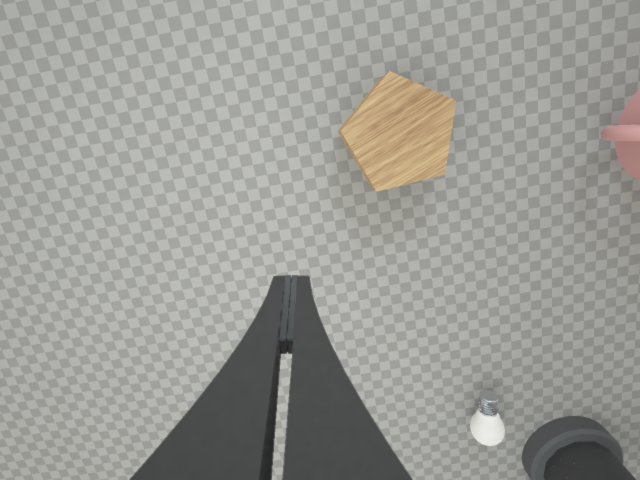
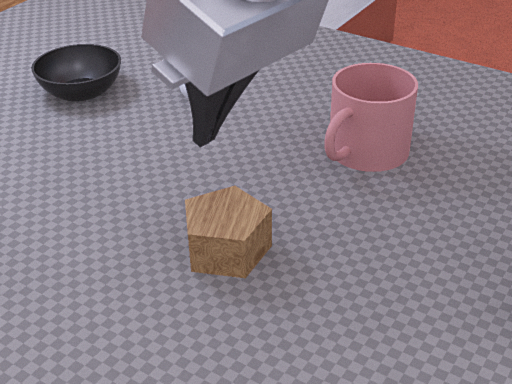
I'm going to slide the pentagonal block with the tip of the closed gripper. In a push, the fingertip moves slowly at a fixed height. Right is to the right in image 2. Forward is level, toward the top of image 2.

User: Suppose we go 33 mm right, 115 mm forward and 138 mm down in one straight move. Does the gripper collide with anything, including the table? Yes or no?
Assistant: Yes
